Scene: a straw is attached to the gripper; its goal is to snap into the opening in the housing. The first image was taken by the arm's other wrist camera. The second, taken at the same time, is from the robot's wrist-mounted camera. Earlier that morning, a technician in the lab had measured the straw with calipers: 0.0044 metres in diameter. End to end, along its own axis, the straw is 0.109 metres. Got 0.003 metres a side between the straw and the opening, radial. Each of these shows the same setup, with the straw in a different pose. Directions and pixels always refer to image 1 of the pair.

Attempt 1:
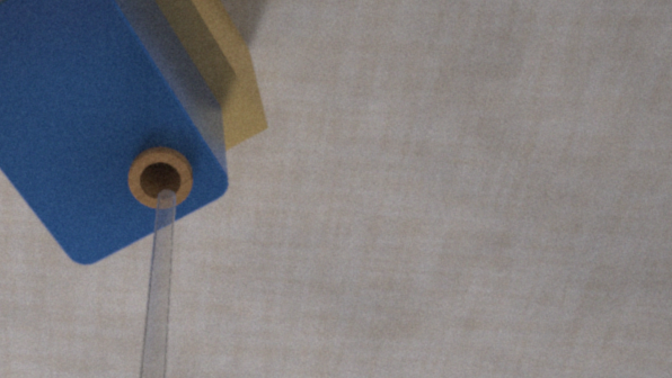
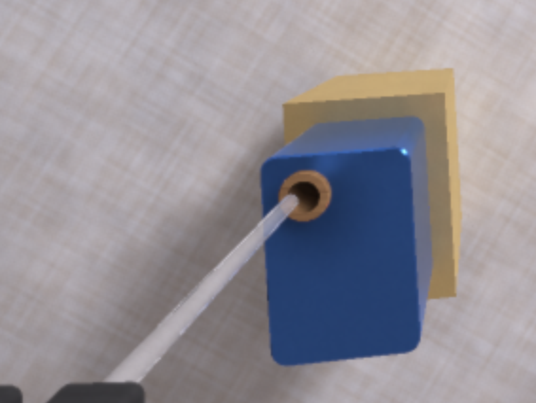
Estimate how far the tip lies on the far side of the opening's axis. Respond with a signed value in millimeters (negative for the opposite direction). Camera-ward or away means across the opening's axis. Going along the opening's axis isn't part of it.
+0.5

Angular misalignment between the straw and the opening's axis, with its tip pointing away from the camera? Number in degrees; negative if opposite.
0

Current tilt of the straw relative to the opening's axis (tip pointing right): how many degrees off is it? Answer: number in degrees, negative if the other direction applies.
0

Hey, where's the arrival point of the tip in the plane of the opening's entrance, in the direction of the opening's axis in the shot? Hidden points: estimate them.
(167, 183)

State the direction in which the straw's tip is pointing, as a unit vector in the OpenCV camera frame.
[0.06, -0.44, 0.89]

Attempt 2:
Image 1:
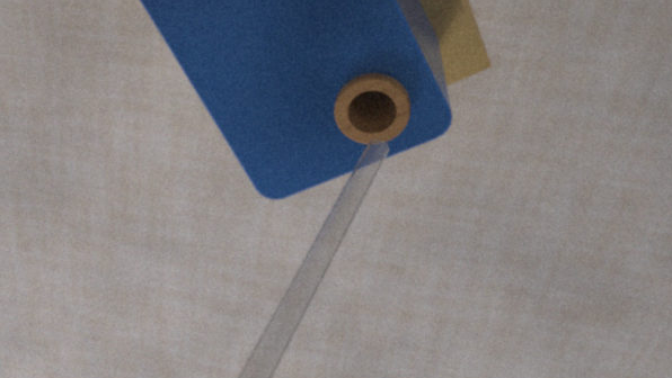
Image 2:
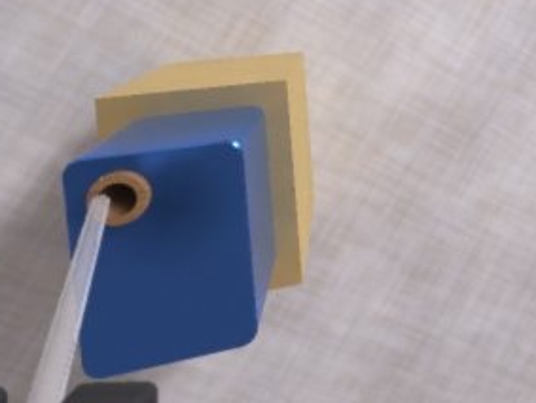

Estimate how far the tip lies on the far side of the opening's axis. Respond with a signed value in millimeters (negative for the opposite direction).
+3.3

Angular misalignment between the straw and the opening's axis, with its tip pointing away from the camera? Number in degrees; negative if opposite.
-5

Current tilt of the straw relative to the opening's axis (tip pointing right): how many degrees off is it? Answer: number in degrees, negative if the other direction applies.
+14

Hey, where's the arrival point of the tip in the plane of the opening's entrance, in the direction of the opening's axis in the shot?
(378, 125)

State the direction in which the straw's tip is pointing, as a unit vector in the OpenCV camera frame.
[0.49, -0.54, 0.68]

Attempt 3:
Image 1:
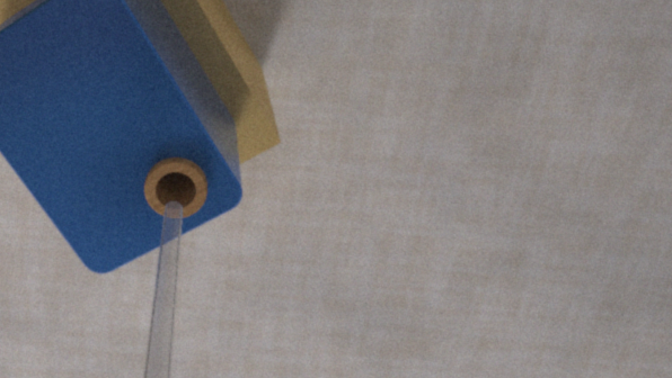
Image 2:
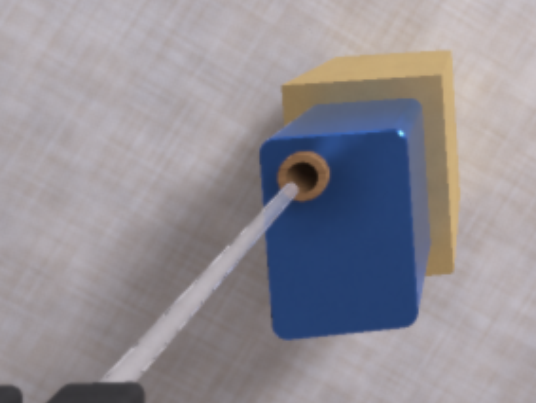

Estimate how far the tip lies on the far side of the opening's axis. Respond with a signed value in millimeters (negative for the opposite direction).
0.0

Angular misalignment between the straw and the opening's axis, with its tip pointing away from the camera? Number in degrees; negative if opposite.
0

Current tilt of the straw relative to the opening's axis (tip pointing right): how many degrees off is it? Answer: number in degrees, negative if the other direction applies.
0

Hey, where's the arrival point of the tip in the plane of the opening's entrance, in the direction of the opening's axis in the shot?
(175, 190)

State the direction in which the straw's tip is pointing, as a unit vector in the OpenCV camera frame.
[0.08, -0.41, 0.91]
